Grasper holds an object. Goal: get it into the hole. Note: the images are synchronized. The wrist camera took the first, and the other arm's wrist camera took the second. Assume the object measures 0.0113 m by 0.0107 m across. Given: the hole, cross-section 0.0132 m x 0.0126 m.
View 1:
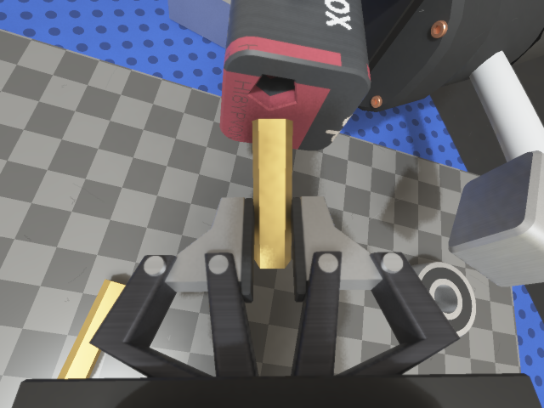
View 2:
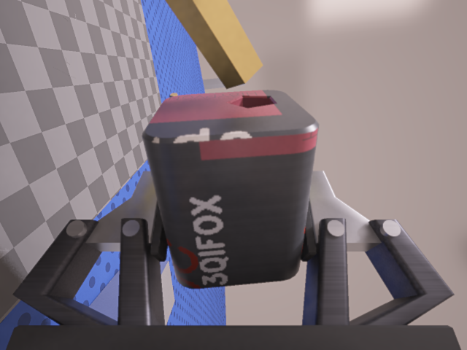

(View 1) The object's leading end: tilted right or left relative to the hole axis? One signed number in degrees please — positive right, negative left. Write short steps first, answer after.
Leading end at [272, 120]
30 mm back along its center line: [272, 226]
If it were straight, that would be at [269, 226]
The difference has a component of 3.6 px right
At about 3.79 px/mm, that's 3.6 / 3.79 = 0.9 mm
Its tail end leans asin(0.9 / 30) = 2° that way, so its leading end points left
Answer: -2

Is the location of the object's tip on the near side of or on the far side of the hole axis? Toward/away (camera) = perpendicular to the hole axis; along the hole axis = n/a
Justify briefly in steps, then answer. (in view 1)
View 1: leading end at [272, 120], hole at [274, 93]
View 2: leading end at [243, 75], hole at [252, 100]
Let g be the gap along the axis, d the offset away from view 1's camera, and s the offset to the right in view 1
s ≈ -0.3 mm
In view 1 it looks 6.8 mm out along the axis: 0.75 g + 0.66 d = 6.8
In view 2 it looks -2.4 mm across the axis (right is positive): -0.95 d + 0.32 s = -2.4
Solving: g = 6.9 mm, d = 2.4 mm
Answer: far side

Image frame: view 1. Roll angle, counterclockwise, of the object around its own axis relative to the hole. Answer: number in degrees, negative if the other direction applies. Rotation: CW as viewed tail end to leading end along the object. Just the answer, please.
+12

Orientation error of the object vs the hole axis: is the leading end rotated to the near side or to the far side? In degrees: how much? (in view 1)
near side, 33°
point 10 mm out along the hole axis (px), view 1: [273, 124]
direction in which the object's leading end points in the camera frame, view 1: [0.00, -0.98, -0.20]
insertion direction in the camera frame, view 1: [0.03, -0.93, 0.36]
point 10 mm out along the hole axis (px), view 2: [252, 62]
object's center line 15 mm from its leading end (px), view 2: [210, 21]
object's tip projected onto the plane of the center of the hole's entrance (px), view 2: [244, 101]
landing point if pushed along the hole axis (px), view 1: [272, 99]
